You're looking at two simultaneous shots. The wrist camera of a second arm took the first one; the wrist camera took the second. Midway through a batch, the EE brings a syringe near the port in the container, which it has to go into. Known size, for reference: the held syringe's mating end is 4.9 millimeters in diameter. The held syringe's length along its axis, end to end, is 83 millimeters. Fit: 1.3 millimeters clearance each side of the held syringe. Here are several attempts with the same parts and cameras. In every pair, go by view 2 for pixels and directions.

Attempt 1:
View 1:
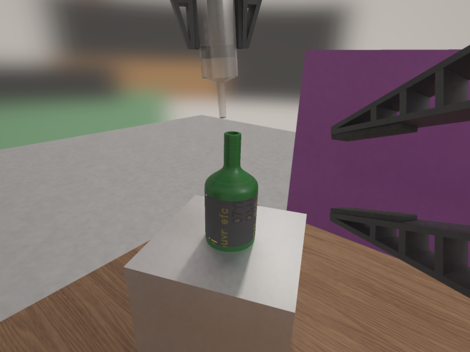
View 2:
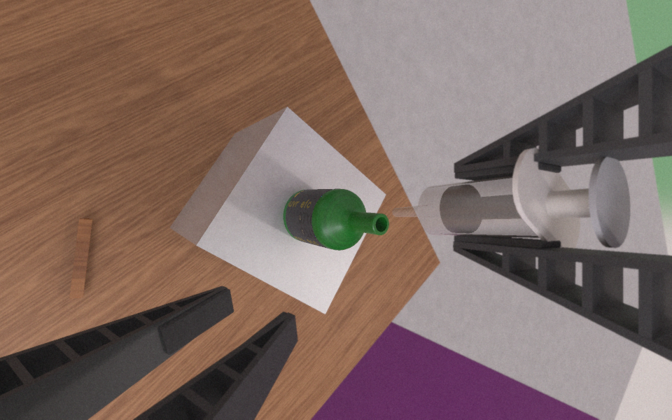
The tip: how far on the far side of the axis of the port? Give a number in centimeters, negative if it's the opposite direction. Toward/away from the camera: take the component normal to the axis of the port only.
-0.08

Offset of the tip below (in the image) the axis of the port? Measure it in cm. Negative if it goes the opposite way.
-0.65
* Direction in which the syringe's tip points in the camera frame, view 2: [-0.55, 0.04, 0.83]

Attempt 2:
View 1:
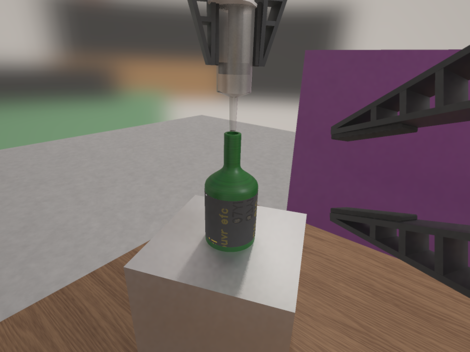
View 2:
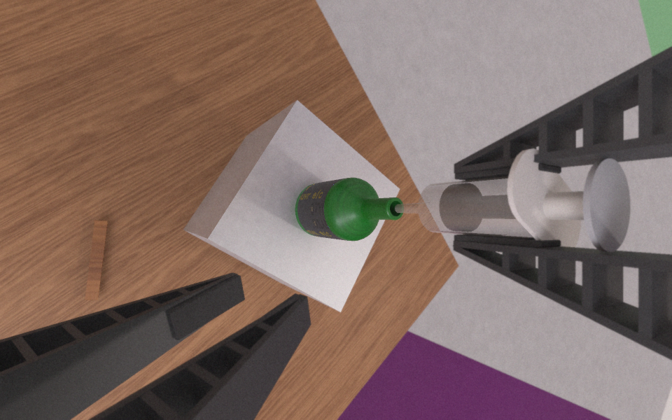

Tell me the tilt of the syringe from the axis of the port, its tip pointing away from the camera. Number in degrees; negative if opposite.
0.0

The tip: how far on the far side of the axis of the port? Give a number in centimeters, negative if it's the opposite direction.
0.00

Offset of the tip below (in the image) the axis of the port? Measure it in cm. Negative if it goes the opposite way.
0.00
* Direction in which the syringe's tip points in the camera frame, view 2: [-0.51, 0.01, 0.86]
